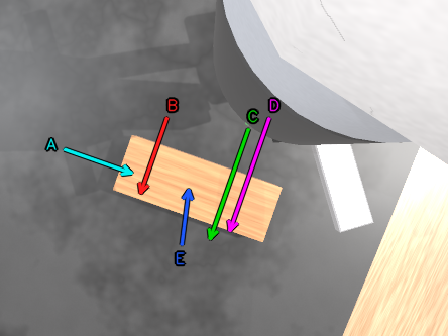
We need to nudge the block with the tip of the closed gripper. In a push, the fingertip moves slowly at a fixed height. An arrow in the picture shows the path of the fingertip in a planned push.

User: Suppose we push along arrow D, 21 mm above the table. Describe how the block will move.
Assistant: It slides, and turns clockwise by about 45° (seen from above).
